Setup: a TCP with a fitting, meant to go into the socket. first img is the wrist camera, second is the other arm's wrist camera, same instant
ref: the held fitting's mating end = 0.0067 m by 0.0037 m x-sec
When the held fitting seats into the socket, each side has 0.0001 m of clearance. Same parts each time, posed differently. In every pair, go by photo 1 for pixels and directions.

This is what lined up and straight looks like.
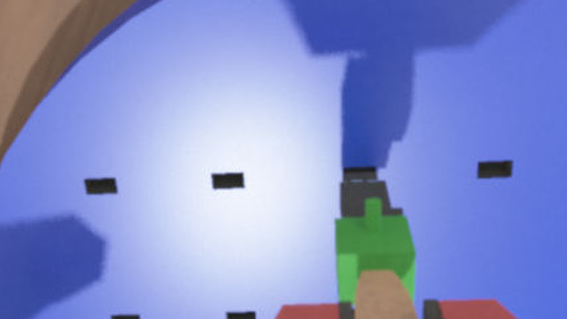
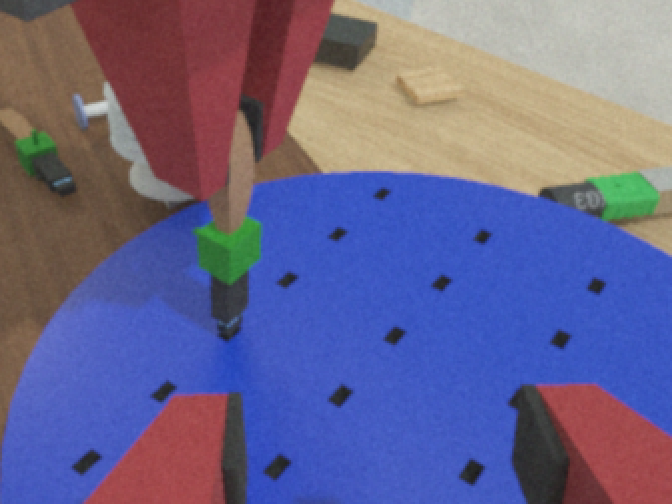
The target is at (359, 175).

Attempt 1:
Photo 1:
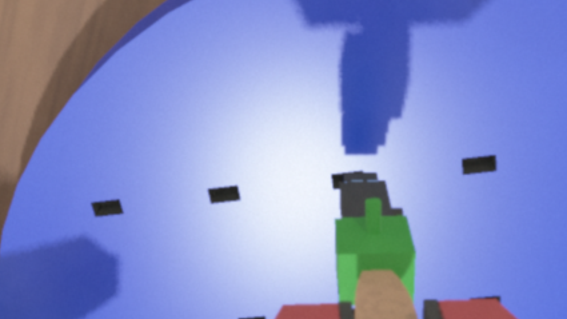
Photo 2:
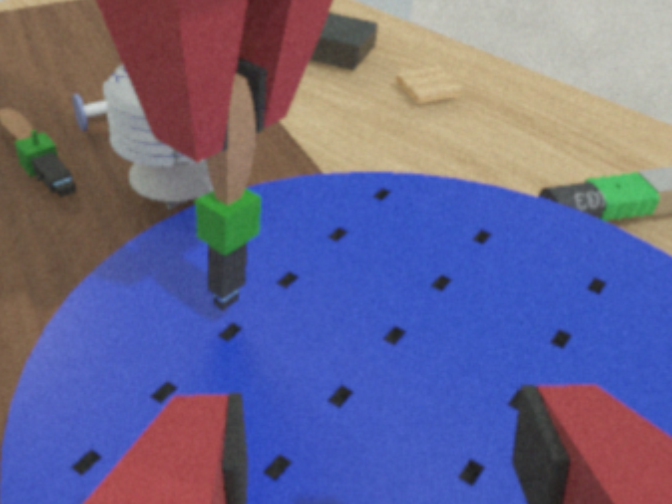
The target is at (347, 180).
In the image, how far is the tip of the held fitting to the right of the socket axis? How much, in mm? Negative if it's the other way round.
2.5

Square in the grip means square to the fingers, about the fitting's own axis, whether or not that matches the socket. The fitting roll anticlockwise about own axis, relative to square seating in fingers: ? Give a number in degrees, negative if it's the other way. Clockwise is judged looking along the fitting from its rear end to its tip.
0

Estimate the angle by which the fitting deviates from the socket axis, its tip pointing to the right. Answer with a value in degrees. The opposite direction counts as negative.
-2

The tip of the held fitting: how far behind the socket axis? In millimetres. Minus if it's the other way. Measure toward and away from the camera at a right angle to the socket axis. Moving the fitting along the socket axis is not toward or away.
-3.6

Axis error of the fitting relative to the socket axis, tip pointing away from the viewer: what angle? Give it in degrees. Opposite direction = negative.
0

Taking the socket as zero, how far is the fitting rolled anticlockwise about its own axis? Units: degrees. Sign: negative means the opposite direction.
-6

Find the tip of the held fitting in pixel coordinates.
(360, 180)

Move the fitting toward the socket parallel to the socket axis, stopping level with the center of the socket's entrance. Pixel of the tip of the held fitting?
(358, 164)

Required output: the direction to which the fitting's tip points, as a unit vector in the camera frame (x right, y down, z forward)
[0.06, -0.49, 0.87]

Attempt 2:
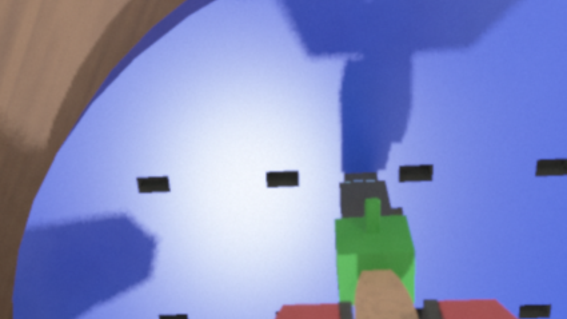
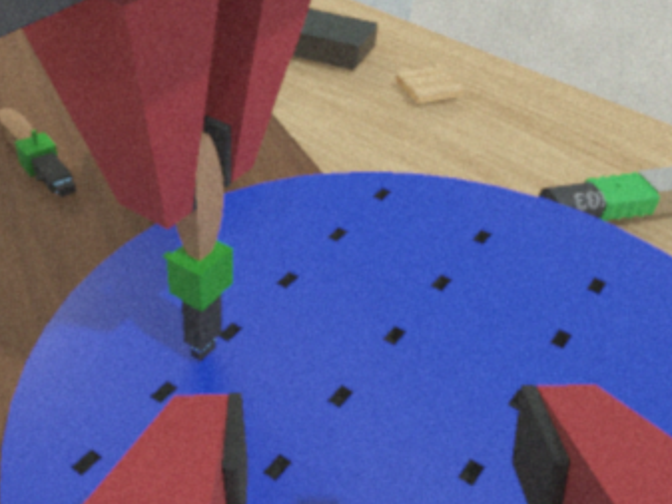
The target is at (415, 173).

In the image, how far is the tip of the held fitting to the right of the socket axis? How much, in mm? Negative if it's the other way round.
-11.1

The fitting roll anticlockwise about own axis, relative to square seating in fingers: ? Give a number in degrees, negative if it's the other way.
1

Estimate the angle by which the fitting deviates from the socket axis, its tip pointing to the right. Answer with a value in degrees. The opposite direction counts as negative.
0

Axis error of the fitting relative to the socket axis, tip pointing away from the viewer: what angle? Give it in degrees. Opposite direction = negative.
0

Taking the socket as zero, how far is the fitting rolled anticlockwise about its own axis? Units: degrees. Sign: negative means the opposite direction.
1

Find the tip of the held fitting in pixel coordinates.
(360, 180)

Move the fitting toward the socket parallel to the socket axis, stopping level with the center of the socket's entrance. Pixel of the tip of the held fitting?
(359, 176)

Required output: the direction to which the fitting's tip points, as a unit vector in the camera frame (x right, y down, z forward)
[0.06, -0.49, 0.87]

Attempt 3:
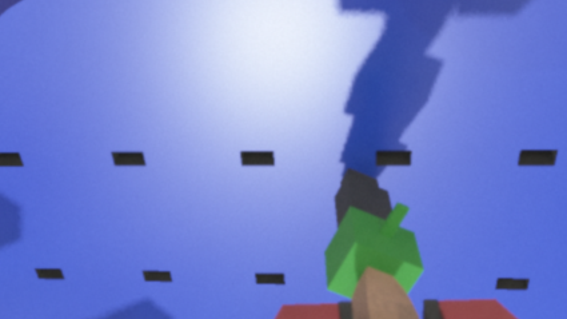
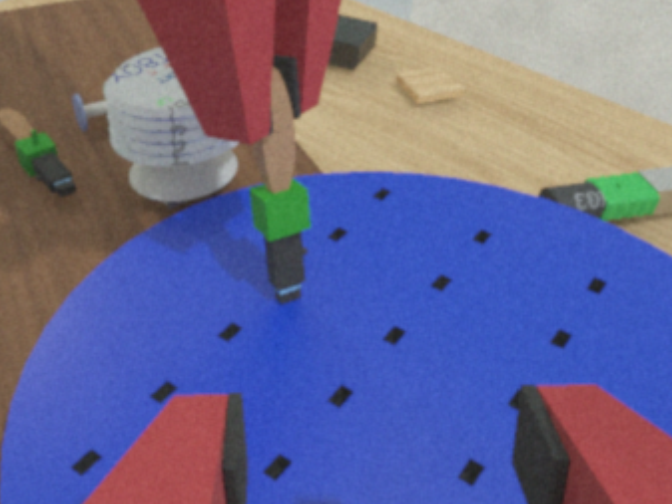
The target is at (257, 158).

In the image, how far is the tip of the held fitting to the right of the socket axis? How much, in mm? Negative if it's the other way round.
20.7

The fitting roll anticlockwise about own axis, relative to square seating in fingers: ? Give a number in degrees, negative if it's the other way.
-27

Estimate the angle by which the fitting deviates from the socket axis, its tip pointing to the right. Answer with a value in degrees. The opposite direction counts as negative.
-3

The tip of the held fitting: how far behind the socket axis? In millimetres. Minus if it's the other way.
3.2

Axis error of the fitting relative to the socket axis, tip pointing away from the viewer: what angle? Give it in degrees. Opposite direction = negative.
13

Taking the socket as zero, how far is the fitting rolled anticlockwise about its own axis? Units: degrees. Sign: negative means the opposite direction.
-27

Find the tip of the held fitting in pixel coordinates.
(358, 180)

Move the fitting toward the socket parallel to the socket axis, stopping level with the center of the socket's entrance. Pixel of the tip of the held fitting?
(358, 178)

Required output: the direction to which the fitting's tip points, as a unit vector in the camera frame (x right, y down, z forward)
[0.06, -0.49, 0.87]

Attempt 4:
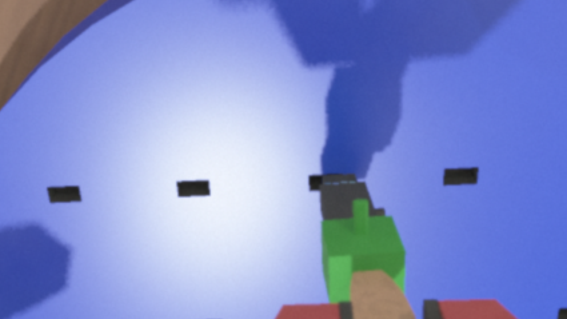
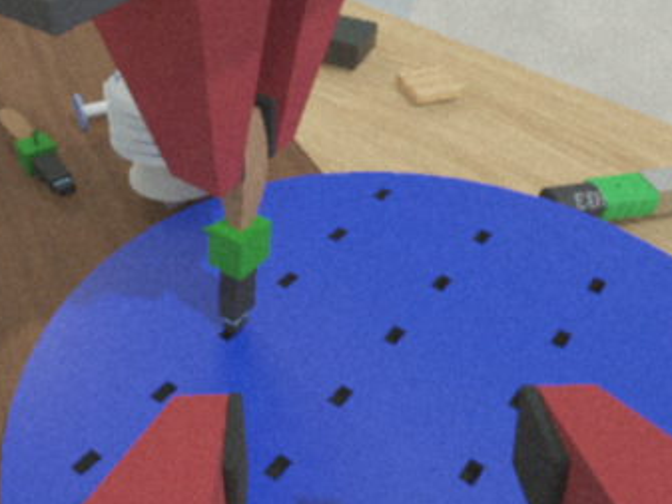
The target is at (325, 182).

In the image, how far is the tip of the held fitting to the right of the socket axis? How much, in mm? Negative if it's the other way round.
2.6

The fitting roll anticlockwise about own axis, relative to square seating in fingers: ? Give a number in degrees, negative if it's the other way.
0

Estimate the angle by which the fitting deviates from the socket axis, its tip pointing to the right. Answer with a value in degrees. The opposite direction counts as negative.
-3

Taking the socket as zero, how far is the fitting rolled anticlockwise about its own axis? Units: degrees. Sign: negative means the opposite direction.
1

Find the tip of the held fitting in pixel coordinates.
(338, 182)

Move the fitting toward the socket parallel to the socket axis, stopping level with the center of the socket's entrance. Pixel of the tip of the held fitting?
(338, 181)

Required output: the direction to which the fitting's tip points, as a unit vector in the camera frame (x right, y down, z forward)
[-0.02, -0.48, 0.88]
